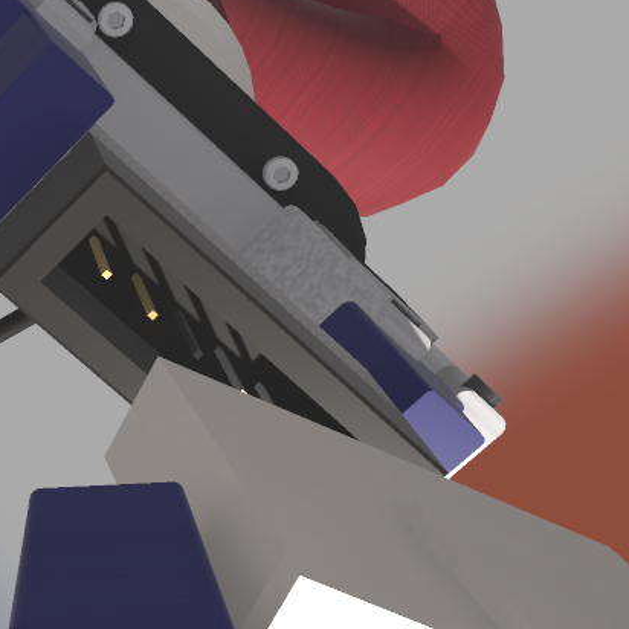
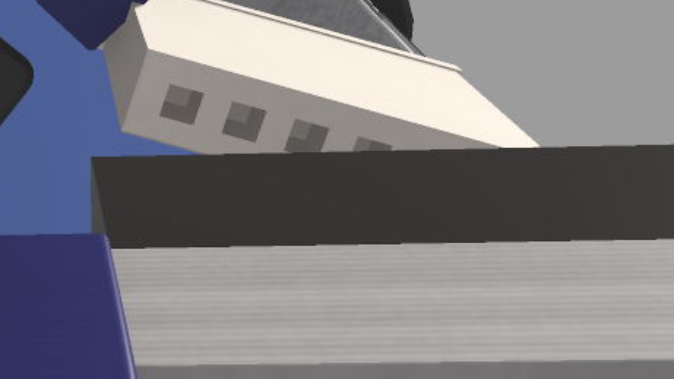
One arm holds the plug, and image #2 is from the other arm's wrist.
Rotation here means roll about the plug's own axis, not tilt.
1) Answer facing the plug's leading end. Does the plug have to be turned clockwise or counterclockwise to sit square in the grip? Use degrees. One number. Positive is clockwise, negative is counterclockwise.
+29
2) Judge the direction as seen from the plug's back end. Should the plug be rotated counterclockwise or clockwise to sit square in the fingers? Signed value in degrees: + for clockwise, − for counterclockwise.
-29
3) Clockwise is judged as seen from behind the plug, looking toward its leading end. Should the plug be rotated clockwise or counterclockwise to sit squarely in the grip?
Counterclockwise
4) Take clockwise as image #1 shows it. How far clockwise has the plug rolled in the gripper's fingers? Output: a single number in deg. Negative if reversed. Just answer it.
+29
